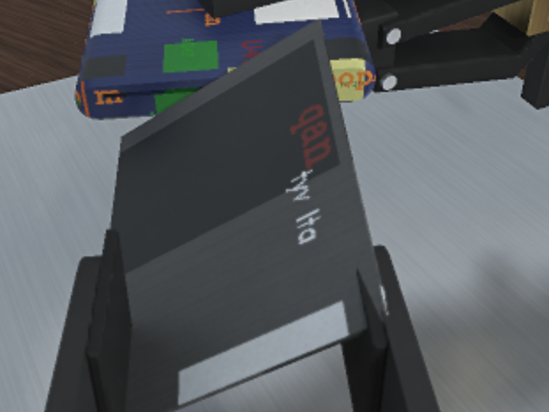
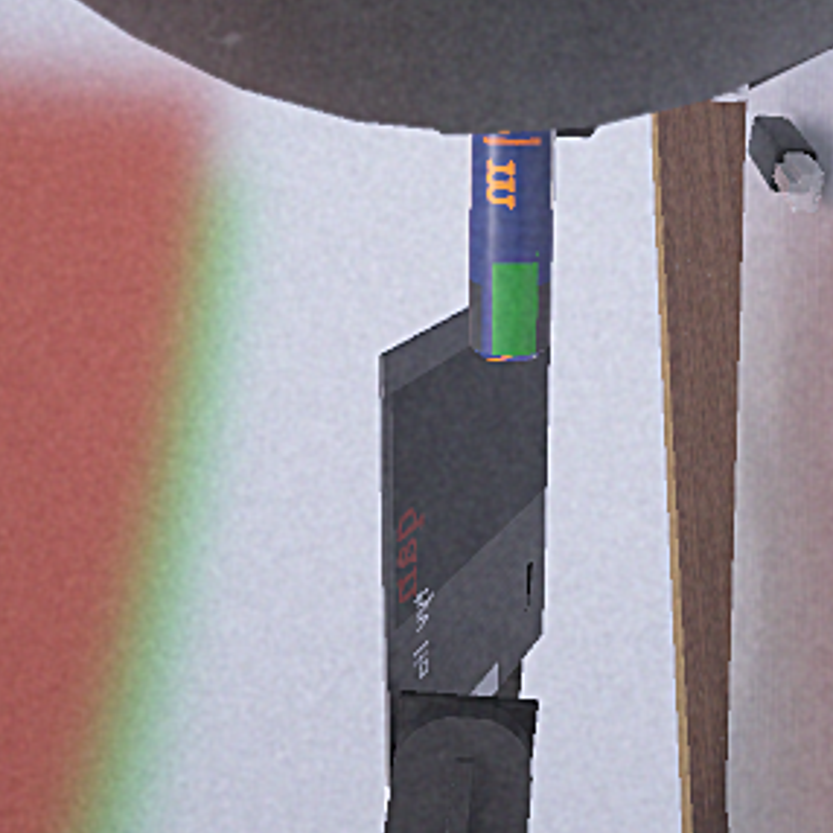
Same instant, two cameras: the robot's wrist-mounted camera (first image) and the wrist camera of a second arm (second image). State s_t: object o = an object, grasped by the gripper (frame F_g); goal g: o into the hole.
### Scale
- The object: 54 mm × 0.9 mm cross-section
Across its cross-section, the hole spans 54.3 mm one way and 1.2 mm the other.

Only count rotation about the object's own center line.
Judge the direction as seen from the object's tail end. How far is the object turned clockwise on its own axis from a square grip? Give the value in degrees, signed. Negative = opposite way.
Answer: -32
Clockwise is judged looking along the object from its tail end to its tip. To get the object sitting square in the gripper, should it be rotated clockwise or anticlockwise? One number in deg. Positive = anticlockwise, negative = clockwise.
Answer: -32
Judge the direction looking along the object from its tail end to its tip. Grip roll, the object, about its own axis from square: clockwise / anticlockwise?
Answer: anticlockwise
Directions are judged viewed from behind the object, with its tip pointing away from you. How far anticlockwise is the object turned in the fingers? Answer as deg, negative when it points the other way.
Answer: 32
